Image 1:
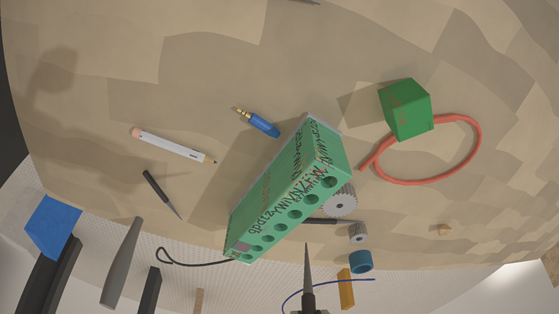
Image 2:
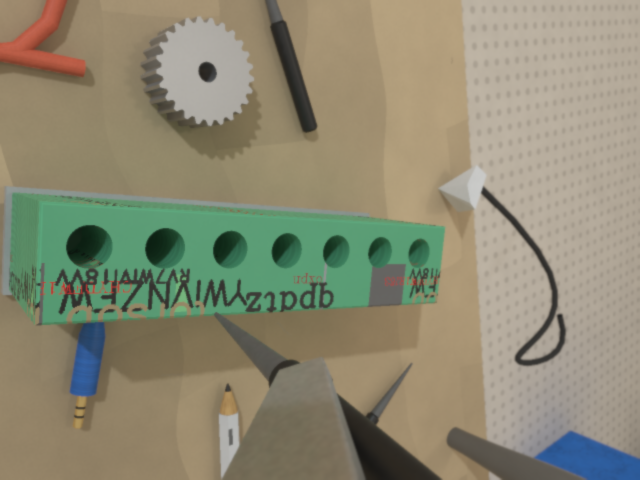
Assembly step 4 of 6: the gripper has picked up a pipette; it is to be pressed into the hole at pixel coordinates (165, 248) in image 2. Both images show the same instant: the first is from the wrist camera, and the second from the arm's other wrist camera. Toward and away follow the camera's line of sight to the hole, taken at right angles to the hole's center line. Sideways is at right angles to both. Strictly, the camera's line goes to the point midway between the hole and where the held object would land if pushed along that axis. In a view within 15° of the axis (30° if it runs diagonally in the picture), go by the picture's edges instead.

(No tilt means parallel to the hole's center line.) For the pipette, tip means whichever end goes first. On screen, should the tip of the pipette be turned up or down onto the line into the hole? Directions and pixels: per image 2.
down
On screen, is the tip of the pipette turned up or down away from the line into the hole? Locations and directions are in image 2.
up
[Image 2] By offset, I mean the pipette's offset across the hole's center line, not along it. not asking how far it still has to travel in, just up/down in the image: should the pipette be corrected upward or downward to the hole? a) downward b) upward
b
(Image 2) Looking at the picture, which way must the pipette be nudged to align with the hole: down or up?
Up
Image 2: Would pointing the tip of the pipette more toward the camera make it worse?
No
